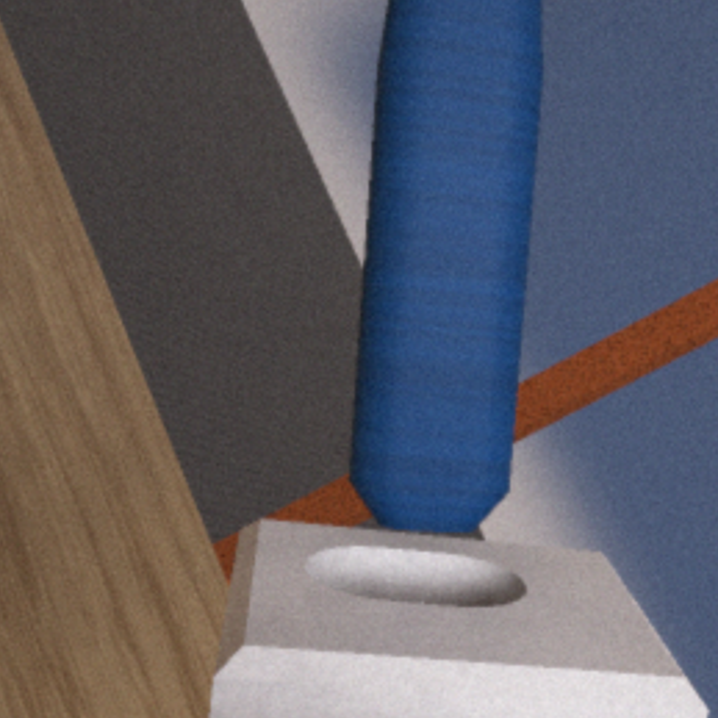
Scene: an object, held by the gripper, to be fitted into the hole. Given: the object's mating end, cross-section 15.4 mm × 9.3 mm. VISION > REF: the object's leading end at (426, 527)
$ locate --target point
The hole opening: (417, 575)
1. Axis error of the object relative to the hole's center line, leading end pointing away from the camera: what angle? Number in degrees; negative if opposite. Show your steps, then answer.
If it were straight, the object would be seen about 73° from end-on
It's seen about 82° from end-on
Its tail end leans 82 - 73 = 9° away from the camera, so its leading end points towards the camera
Answer: -9

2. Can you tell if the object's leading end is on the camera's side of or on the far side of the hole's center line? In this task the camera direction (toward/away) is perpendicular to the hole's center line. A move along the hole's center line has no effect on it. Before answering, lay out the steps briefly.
Leading end at (426, 527), hole at (417, 575)
Gap along the axis ≈ 3.0 mm
Pushed straight in, it lands at (422, 556)
Its miss has a component of 19.5 px away from the camera
Scale that way ≈ 3.42 px/mm
Offset = 19.5 / 3.42 = 5.7 mm
Answer: Far side

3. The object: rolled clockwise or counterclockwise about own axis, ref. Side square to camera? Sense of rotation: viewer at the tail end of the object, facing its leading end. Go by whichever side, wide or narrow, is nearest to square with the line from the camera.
Counterclockwise
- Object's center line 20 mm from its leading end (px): (442, 317)
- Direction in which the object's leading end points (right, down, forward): [-0.09, 0.99, 0.09]
